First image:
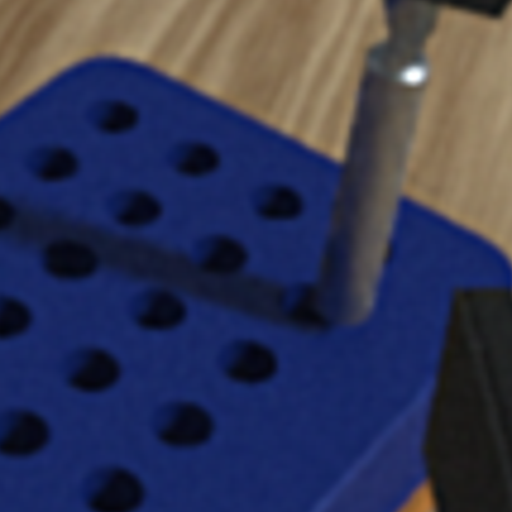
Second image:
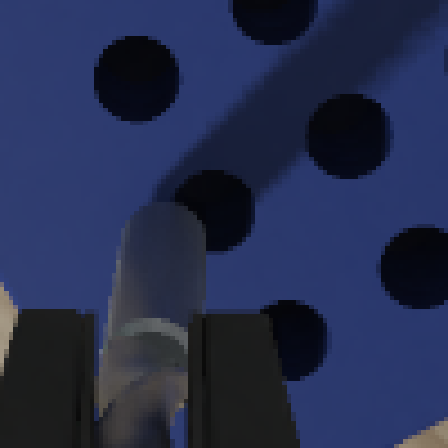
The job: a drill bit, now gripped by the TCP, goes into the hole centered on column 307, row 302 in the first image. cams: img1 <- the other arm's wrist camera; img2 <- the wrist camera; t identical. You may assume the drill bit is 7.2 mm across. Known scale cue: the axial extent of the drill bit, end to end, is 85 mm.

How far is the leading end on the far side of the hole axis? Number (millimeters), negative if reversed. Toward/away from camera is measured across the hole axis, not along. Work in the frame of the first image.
-2.3
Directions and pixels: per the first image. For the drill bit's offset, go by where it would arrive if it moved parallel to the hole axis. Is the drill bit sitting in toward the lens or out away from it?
in
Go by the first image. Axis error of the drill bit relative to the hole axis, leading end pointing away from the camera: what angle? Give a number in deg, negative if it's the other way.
1
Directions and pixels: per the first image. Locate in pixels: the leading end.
[340, 307]
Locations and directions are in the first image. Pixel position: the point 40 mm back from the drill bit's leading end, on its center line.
[402, 42]
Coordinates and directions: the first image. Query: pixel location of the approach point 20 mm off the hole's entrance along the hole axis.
[331, 176]
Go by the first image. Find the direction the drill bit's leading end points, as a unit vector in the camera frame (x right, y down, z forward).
[-0.02, 0.70, 0.71]
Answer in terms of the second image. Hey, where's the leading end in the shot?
[163, 240]
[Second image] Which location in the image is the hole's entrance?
[213, 212]
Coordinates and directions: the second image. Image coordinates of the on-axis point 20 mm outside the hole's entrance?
[220, 268]
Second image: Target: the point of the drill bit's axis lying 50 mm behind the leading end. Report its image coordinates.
[146, 425]
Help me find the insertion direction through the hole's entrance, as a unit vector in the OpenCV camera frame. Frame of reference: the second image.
[0.04, -0.28, 0.96]
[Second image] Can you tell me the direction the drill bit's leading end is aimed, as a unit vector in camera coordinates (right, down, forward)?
[0.07, -0.28, 0.96]
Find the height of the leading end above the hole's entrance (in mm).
2.4 mm
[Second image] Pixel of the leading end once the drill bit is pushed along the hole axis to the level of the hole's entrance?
[163, 234]
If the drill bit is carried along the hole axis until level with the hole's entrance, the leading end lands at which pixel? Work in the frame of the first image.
[337, 322]
